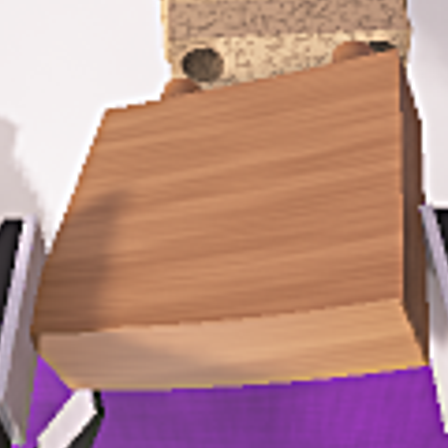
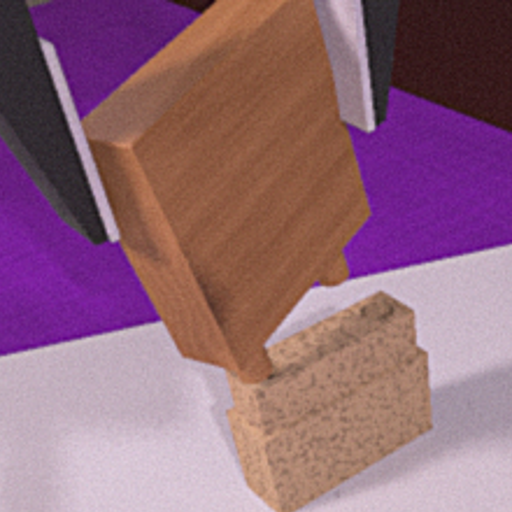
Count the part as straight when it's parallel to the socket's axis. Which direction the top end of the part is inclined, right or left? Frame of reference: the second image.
It is inclined to the left.

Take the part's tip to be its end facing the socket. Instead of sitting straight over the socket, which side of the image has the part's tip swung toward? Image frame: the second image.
Right

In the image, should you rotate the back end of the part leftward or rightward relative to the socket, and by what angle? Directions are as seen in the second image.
Rightward, 9°

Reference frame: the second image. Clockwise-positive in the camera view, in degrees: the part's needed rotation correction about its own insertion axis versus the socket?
20°

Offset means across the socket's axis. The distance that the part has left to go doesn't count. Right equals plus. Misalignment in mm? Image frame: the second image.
-5.8 mm

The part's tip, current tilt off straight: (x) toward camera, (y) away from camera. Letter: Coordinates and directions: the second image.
y

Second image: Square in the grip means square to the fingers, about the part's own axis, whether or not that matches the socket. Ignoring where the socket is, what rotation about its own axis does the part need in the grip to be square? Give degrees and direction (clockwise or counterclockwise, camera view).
20° clockwise
